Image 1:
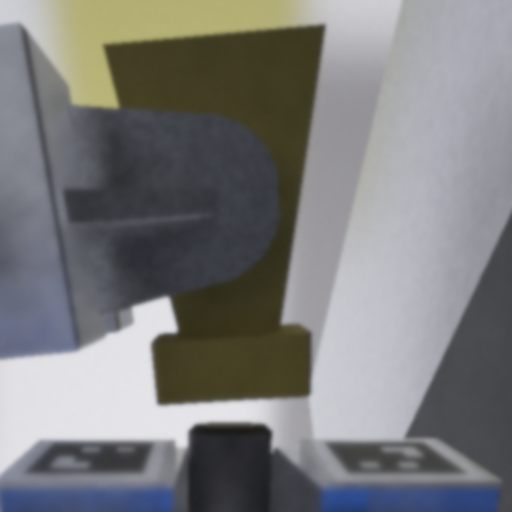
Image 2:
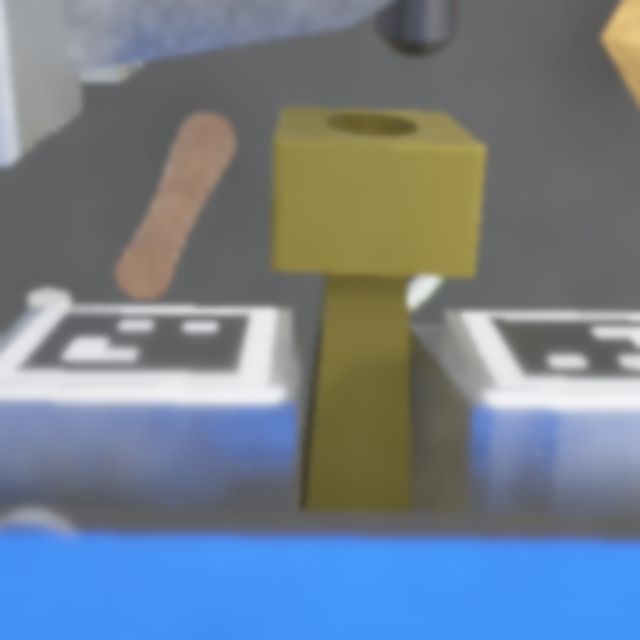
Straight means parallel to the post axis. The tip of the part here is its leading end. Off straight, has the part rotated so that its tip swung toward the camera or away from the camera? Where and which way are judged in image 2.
Away from the camera
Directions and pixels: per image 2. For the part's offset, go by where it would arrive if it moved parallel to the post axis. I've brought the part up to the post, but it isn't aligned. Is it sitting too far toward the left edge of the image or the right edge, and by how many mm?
The left edge, 3.0 mm
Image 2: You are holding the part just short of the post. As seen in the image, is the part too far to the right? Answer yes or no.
No
